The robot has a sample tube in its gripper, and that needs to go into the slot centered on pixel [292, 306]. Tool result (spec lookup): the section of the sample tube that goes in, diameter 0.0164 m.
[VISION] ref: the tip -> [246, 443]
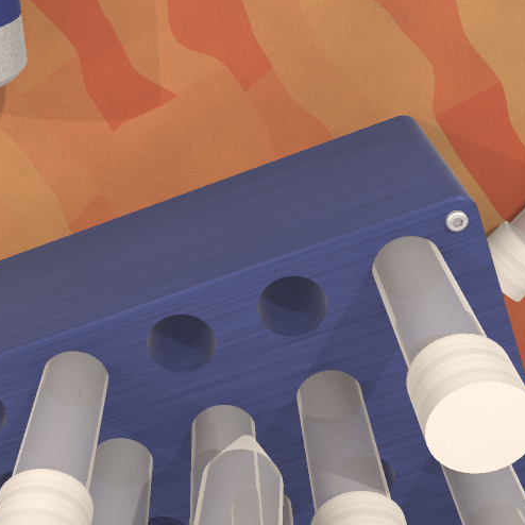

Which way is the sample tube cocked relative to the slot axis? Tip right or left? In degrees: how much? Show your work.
Tip at [246, 443]
20 mm back along its center line: [240, 501]
If it were straight, that would be at [251, 511]
The difference has a component of 9.1 px left
At about 5.13 px/mm, that's 9.1 / 5.13 = 1.8 mm
Its rear end leans asin(1.8 / 20) = 5° that way, so its tip points right
So: Right, 5°
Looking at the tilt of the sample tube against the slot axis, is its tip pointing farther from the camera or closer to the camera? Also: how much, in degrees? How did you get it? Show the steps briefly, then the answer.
If it were straight, the sample tube would be seen about 40° from end-on
It's seen about 33° from end-on
Its rear end leans 40 - 33 = 7° closer to the camera, so its tip points farther from the camera
So: Farther, 7°
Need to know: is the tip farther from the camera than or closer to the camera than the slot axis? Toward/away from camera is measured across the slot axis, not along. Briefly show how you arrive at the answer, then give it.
Tip at [246, 443], slot at [292, 306]
Gap along the axis ≈ 29.6 mm
Pushed straight in, it lands at [241, 364]
Its miss has a component of 51.2 px farther from the camera
Scale that way ≈ 3.46 px/mm
Offset = 51.2 / 3.46 = 14.8 mm
So: Farther
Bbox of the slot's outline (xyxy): [257, 275, 327, 336]
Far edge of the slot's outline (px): [295, 336]
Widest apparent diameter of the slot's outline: 70 px
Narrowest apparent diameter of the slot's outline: 60 px
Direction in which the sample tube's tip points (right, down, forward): [0.10, -0.29, 0.95]
